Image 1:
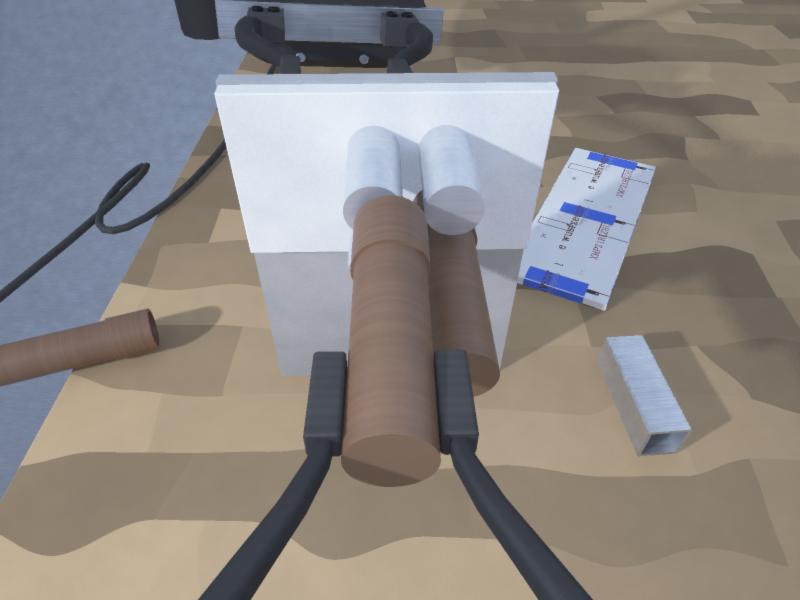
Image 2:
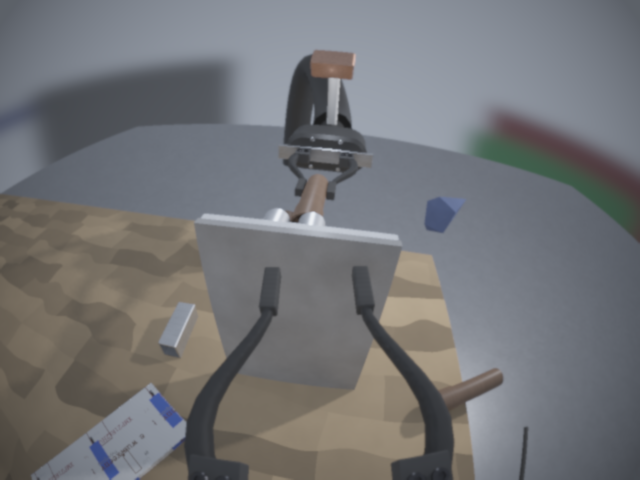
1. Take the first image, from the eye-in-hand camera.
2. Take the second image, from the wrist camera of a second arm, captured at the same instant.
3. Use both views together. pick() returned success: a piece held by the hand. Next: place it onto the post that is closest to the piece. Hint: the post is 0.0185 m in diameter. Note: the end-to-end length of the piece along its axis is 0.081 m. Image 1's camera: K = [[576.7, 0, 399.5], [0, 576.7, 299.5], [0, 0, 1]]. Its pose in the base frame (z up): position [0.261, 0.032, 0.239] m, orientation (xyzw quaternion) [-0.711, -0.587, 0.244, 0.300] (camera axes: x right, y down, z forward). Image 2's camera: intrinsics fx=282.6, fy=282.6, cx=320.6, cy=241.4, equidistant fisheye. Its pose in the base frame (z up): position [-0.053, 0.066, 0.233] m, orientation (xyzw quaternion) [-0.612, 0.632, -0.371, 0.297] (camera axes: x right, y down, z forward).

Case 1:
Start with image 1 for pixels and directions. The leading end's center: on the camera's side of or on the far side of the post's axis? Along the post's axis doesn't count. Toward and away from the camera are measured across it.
Far side

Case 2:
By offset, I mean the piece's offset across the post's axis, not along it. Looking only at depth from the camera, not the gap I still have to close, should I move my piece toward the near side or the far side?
Toward the near side.

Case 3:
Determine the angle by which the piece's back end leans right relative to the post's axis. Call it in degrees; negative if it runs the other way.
-1

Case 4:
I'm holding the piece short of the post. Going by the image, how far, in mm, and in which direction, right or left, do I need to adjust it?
5 mm, left

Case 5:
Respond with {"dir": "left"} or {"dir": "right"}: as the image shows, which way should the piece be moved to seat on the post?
{"dir": "left"}

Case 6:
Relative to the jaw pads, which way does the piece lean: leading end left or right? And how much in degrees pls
0 degrees

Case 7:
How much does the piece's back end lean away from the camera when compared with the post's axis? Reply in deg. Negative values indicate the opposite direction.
-1
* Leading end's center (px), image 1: (390, 225)
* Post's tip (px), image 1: (373, 212)
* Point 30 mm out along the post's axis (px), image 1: (372, 278)
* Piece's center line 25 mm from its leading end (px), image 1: (390, 280)
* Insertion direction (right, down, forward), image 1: [-0.03, -0.70, 0.71]
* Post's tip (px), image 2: (311, 224)
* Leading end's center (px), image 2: (304, 226)
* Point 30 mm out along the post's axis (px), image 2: (316, 205)
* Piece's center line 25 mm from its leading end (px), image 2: (309, 210)
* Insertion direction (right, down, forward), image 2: [-0.09, 0.54, -0.84]
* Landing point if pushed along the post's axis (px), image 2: (304, 227)
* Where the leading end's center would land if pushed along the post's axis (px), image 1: (390, 221)
